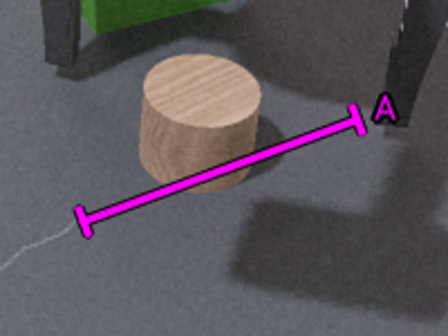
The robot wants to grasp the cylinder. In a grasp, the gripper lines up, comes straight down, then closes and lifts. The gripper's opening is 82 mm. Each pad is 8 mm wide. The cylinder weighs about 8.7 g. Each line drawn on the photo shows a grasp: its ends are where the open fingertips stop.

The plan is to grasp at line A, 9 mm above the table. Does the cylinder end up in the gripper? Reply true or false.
false
